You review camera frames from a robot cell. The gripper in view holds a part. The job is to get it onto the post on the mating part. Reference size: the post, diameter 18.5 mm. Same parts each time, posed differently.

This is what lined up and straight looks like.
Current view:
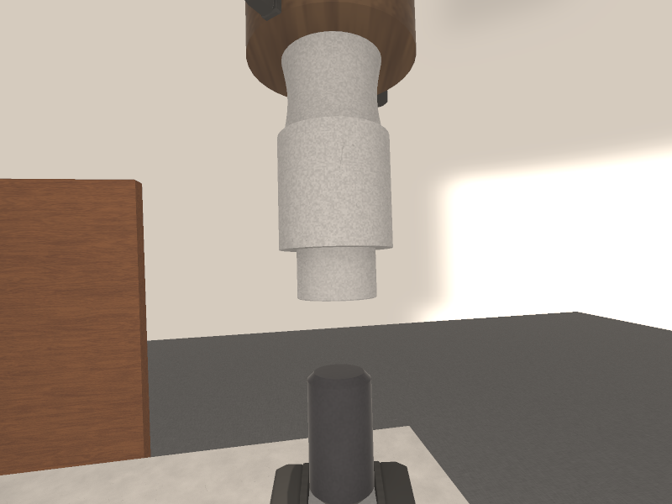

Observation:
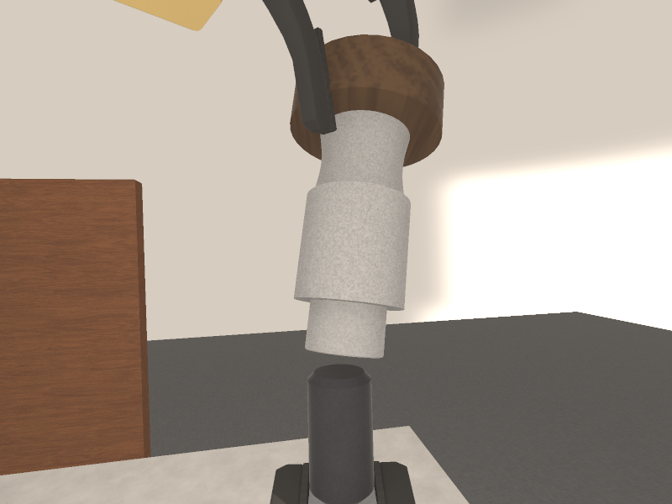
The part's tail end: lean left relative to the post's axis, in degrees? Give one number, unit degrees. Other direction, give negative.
-7
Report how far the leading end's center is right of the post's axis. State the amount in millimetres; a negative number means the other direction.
1.5
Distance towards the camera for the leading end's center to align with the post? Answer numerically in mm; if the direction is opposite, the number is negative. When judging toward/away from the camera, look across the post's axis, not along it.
1.0
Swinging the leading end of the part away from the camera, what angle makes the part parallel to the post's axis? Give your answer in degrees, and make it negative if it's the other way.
10
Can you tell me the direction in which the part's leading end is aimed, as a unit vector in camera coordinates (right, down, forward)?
[-0.10, 0.97, -0.21]

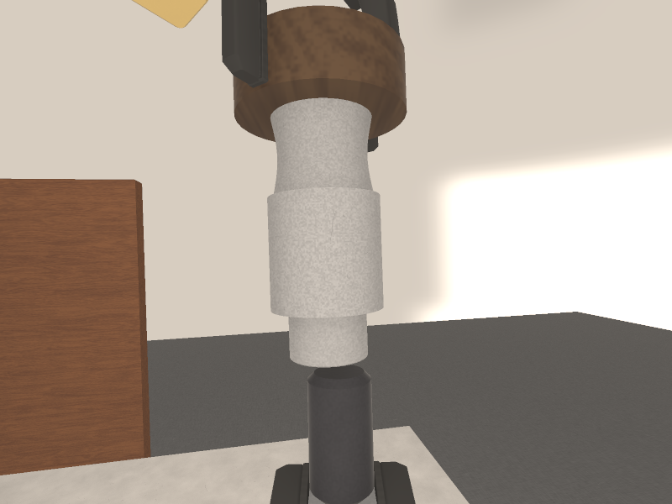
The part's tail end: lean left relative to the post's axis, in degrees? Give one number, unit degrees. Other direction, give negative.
0
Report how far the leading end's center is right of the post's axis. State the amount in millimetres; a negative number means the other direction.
-2.8
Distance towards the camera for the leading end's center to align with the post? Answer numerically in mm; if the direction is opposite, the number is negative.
2.3
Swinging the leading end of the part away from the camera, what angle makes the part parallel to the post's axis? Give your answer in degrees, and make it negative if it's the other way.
-2
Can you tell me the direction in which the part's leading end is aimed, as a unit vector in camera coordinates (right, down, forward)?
[0.03, 1.00, 0.00]

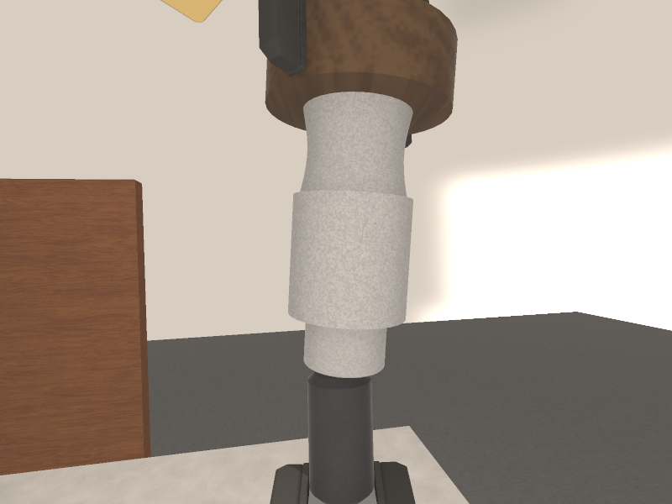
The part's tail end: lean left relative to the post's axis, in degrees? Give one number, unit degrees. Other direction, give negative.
-4
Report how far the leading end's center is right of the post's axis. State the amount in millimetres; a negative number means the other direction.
1.5
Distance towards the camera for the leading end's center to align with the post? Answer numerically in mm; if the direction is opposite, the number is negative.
-1.1
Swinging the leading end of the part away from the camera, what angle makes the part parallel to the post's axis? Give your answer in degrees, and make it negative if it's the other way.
-6
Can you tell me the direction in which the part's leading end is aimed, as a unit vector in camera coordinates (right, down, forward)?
[-0.05, 1.00, 0.06]
